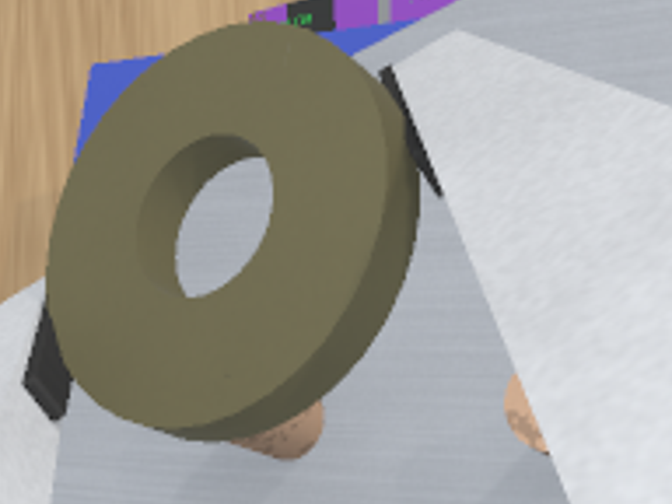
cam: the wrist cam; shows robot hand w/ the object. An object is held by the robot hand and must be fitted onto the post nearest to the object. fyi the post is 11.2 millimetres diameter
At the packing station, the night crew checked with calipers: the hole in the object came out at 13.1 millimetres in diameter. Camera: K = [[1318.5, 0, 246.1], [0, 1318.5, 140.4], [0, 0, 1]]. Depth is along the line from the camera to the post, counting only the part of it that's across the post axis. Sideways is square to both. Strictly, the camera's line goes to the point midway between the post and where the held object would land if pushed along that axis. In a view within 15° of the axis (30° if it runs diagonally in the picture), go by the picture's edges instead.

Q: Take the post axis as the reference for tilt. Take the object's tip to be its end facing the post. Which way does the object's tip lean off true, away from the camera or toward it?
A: Toward
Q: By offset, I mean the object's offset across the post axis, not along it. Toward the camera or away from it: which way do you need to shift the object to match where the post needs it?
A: Toward
